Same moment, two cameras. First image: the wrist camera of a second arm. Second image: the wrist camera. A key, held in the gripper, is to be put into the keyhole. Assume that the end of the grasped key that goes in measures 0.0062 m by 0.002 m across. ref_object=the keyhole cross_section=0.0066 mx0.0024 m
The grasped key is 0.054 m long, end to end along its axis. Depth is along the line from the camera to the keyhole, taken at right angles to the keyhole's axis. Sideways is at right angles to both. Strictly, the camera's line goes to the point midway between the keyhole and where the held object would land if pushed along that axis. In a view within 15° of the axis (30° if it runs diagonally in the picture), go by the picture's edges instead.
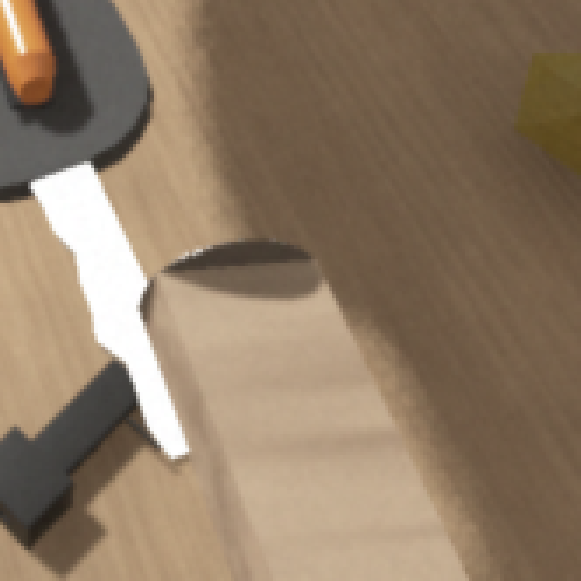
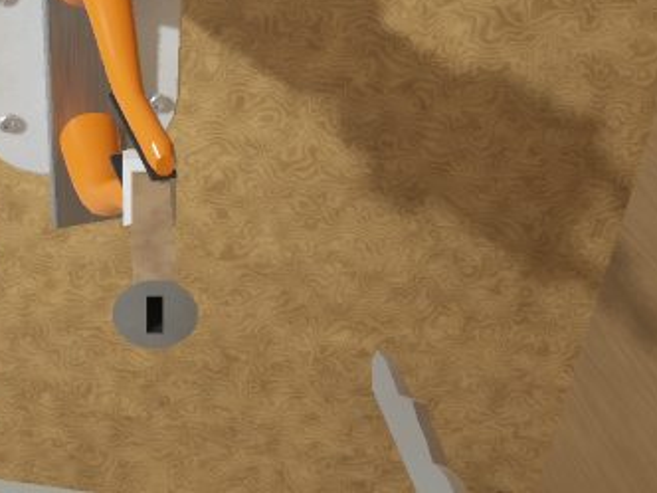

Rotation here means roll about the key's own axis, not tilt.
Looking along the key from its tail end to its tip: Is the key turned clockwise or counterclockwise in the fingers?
clockwise
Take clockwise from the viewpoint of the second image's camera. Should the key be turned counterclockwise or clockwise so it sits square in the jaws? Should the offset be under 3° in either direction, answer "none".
counterclockwise
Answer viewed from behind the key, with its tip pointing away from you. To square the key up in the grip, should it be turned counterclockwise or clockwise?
counterclockwise
